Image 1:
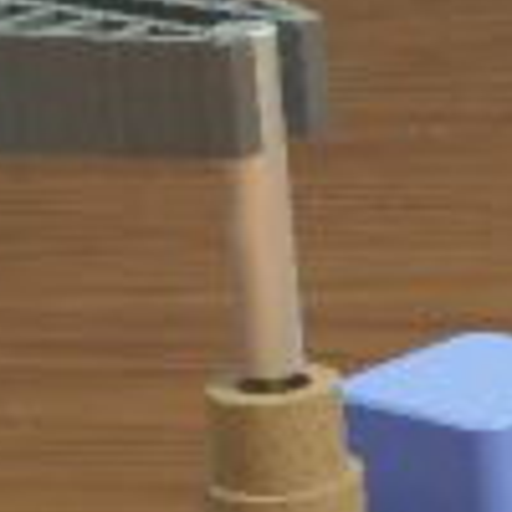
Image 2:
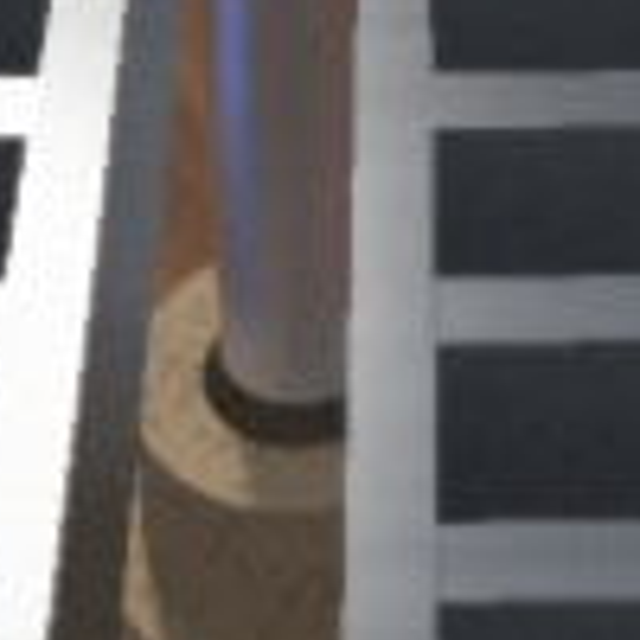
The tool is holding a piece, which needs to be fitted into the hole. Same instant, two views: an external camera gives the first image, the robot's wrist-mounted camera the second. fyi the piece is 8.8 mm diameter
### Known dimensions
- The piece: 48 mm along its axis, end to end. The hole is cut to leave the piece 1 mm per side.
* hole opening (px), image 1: (273, 383)
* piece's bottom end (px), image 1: (272, 368)
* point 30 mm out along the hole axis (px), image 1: (254, 172)
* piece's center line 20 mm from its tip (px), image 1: (260, 229)
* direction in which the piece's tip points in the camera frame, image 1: [0.07, 0.94, 0.33]
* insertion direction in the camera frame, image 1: [0.07, 0.94, 0.33]
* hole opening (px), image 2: (300, 370)
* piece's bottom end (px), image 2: (300, 340)
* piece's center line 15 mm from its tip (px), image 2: (292, 143)
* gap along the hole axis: 2.1 mm
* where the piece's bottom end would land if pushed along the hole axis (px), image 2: (301, 367)
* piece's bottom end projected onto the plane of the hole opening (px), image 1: (273, 383)
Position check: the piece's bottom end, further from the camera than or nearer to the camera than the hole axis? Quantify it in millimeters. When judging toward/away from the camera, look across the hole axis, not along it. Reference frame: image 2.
0.2 mm further
